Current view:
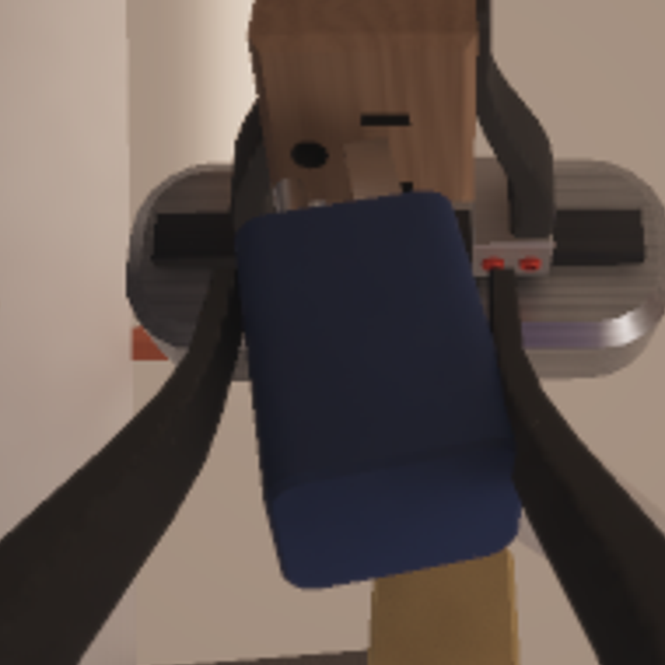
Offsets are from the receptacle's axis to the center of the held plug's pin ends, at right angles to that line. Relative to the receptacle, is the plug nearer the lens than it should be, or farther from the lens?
Farther

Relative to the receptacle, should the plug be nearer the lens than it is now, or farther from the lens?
Nearer

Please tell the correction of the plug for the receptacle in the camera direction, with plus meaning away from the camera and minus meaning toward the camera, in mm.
-3 mm

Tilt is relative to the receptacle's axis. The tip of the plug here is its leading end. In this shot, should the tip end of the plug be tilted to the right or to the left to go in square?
It should be tilted to the right.

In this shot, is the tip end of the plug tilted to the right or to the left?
It's tilted to the left.

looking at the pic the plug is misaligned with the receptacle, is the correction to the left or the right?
to the right

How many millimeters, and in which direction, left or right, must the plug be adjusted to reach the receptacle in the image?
2 mm, right
